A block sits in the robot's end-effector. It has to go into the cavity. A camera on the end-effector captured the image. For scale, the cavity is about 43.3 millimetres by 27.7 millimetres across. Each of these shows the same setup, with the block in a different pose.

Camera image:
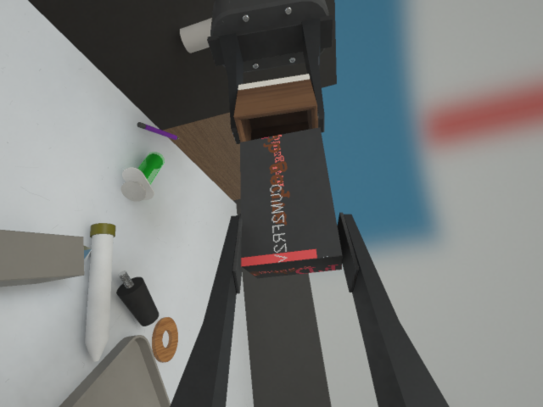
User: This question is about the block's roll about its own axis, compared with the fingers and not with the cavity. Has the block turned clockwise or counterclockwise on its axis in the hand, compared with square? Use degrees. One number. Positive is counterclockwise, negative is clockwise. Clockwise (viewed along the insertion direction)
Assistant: 11
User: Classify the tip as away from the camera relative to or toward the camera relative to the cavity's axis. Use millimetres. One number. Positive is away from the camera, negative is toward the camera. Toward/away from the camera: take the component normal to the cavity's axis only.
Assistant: -13

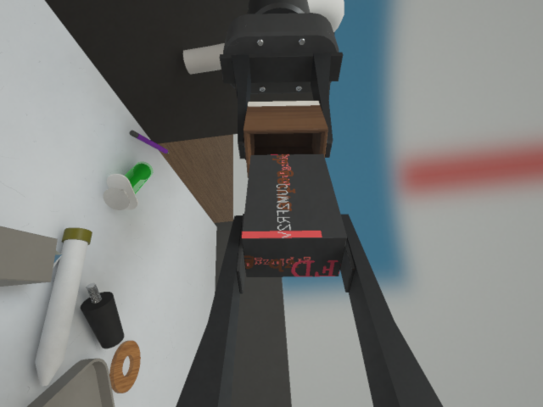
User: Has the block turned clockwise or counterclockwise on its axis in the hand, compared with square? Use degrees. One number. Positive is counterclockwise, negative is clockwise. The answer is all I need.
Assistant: 0
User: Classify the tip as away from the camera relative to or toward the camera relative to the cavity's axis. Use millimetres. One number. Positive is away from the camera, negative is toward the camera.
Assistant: 0

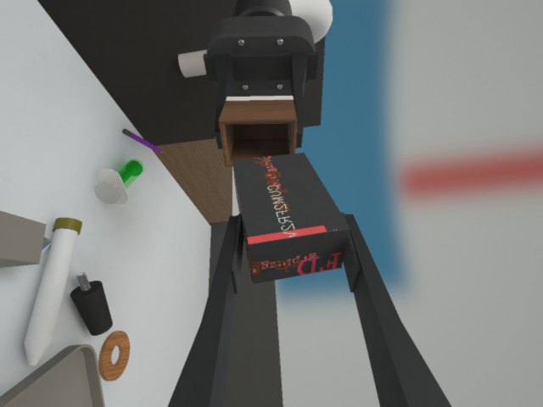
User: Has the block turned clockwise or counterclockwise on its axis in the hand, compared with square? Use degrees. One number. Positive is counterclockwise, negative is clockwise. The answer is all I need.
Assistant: 0

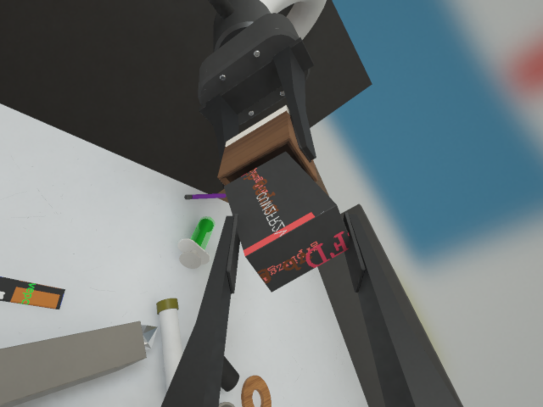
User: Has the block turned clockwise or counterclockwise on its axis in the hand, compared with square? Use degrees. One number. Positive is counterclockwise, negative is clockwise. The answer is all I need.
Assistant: 24
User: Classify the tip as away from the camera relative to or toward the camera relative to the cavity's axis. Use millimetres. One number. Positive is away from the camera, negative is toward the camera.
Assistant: -1

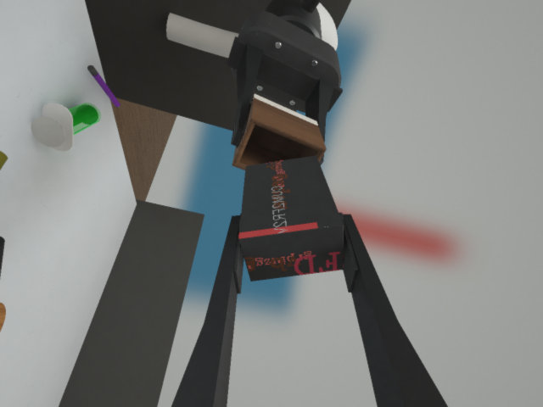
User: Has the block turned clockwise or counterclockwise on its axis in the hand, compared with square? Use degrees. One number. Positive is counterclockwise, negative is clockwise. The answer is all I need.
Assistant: 8
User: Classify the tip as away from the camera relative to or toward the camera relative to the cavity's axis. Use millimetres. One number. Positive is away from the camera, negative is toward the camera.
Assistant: 3

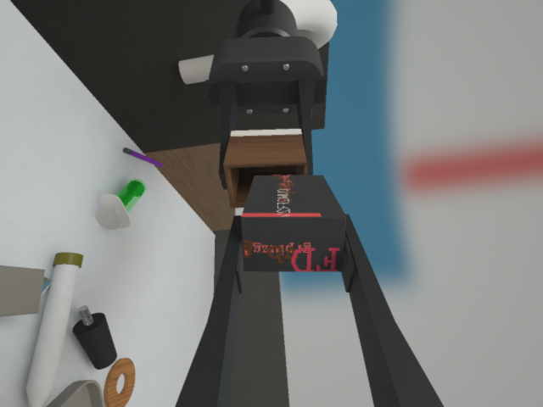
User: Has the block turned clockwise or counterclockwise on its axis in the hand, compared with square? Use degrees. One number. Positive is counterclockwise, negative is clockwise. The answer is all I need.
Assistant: 0
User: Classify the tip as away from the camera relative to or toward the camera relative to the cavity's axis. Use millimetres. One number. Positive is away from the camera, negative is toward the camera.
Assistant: -2

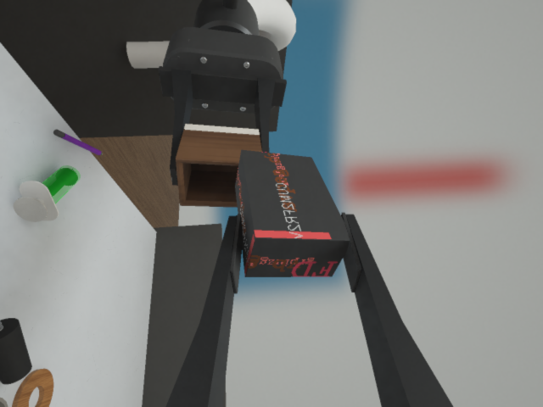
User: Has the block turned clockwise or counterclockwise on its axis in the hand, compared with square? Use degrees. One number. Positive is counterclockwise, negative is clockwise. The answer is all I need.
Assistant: -13
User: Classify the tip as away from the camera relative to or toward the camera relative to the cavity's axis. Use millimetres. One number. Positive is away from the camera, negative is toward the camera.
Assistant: -13

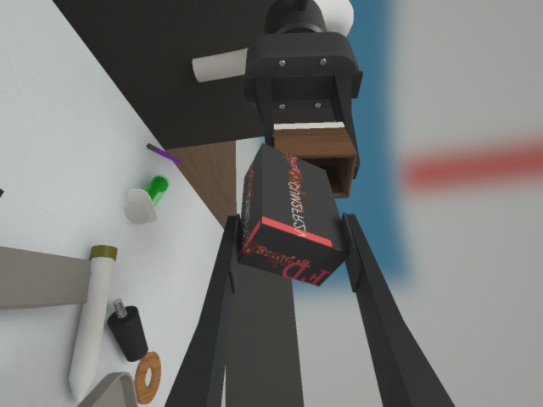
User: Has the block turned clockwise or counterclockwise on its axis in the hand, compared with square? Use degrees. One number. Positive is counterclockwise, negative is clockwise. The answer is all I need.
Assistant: -27
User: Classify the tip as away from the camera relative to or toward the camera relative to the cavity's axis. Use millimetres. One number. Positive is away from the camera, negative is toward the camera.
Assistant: -17
